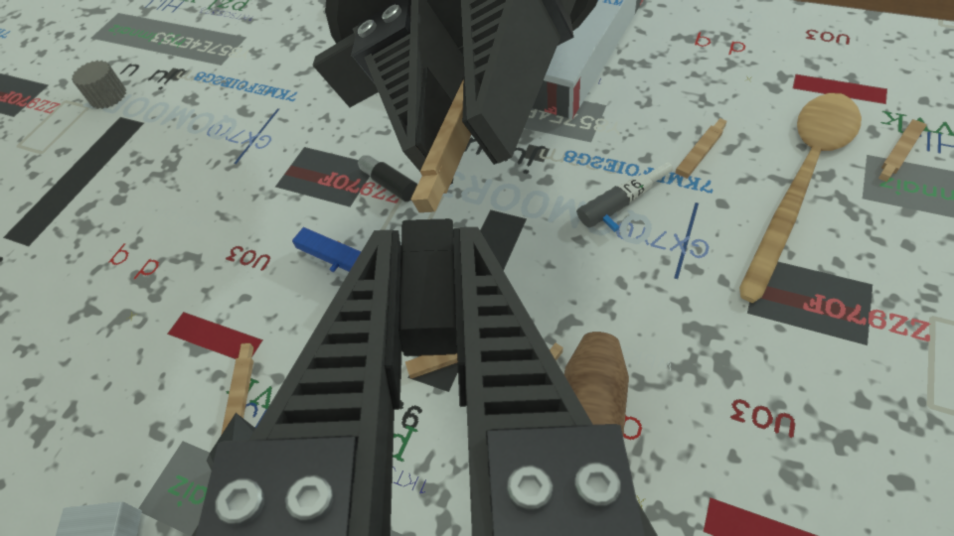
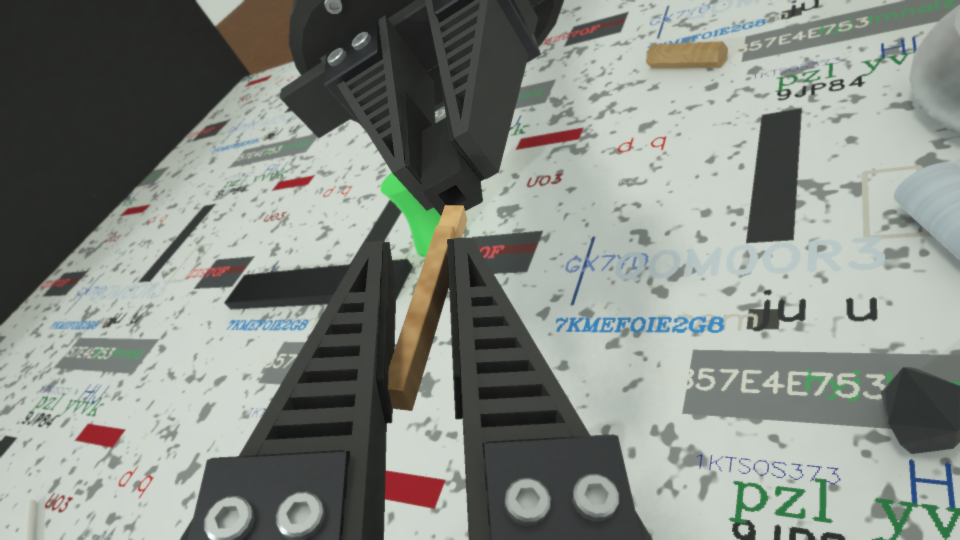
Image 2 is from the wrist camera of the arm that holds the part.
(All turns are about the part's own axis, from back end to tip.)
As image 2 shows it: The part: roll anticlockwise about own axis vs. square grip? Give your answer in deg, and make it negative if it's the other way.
10
